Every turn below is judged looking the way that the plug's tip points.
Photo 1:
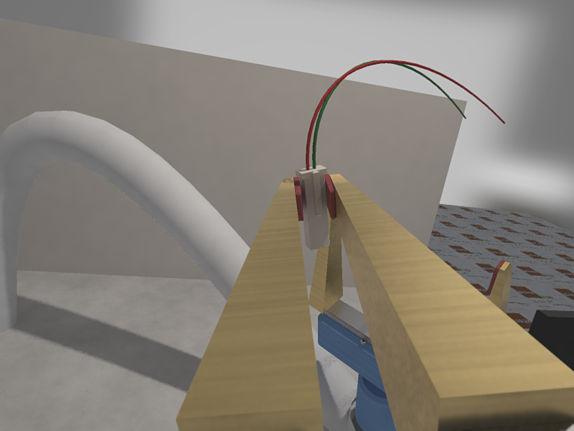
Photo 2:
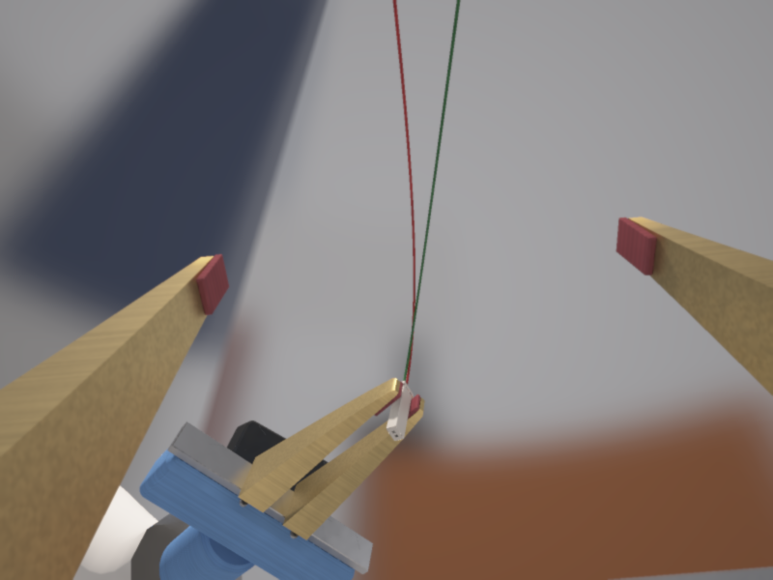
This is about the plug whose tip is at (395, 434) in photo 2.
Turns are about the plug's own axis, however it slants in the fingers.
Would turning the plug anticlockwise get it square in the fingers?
no
